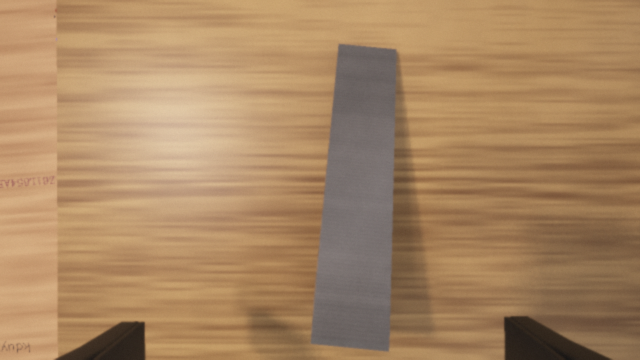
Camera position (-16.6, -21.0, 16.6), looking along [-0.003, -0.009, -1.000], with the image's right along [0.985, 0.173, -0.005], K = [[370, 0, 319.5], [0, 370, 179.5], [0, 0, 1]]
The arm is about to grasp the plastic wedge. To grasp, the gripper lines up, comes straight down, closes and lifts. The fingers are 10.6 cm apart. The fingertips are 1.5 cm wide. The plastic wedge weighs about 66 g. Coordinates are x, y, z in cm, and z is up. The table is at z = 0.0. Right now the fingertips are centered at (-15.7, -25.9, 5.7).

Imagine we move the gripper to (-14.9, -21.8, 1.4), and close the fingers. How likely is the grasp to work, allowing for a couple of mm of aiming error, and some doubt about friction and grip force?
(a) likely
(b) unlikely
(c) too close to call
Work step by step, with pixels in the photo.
Open fingertips: (230, 204) and (488, 201)
Their height above the table: 1.4 cm
Way in: clear.
The fingers overlap it by 1.9 cm from their tips.
Width at the pads: 2.6 cm
Once gripped, the pads press on it about 5° from head-on.
Weight: about 66 g
Center of mass: (353, 215), 0.5 cm horizontally from the middle of where it's gripped
The pads can hold that.
Answer: a

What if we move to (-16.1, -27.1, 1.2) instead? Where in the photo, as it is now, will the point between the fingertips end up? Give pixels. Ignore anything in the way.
(309, 321)
